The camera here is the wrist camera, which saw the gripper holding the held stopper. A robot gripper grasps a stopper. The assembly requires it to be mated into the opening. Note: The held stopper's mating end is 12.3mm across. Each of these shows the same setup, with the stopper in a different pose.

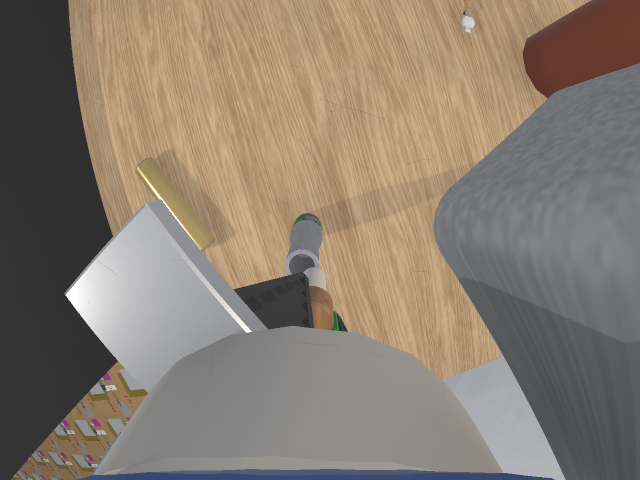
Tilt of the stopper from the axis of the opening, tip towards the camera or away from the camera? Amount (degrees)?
Towards, 4.9°

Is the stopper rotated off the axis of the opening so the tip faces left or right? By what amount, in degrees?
Right, 0.9°
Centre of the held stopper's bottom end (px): [313, 278]
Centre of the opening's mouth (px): [301, 266]
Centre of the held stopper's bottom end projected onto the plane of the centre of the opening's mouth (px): [313, 277]
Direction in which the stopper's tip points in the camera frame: [0.01, -0.27, 0.96]

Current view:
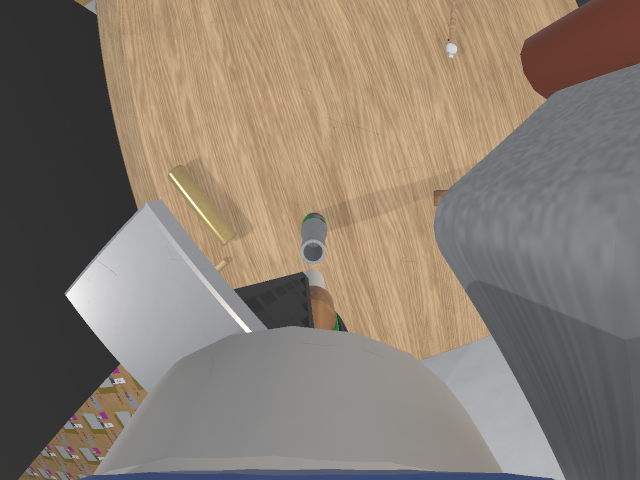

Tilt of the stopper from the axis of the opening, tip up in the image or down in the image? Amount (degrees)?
Up, 2.3°

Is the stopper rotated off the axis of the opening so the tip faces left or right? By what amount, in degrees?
Left, 1.3°
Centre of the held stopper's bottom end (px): [311, 280]
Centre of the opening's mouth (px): [313, 252]
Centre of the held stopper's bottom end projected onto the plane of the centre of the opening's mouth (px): [312, 252]
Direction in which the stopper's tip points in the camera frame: [-0.03, -0.24, 0.97]

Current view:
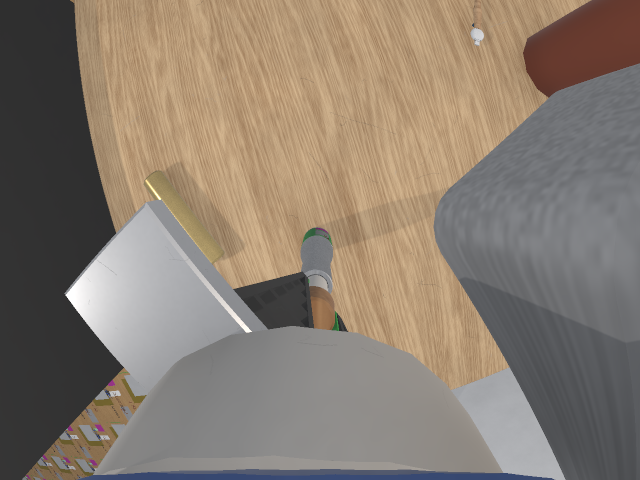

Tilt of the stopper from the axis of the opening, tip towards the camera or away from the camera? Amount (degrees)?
Away, 1.6°

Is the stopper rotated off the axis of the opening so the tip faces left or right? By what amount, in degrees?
Right, 1.4°
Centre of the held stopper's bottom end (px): [315, 286]
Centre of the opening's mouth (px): [315, 286]
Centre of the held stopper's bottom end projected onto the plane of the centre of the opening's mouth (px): [315, 286]
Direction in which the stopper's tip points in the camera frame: [0.02, -0.15, 0.99]
